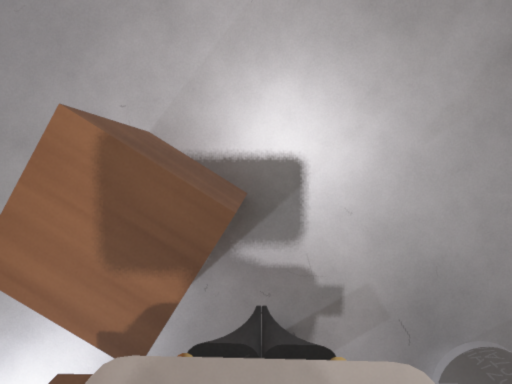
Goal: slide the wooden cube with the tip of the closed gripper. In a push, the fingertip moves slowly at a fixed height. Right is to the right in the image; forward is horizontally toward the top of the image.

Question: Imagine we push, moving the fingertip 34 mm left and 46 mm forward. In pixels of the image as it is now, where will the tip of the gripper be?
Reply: (175, 198)

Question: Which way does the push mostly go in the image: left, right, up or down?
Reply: up

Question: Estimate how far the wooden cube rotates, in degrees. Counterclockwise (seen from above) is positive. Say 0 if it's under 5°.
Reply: 33
